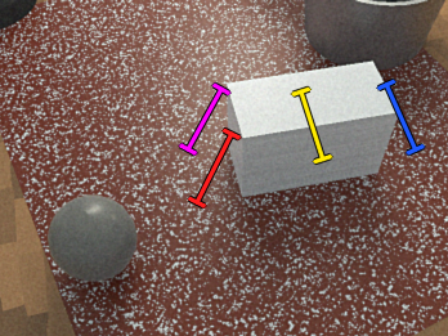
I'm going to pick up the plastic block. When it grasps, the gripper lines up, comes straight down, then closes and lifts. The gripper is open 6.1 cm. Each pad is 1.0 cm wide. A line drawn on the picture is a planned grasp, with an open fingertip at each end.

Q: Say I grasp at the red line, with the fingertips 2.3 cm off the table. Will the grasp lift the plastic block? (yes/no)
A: no
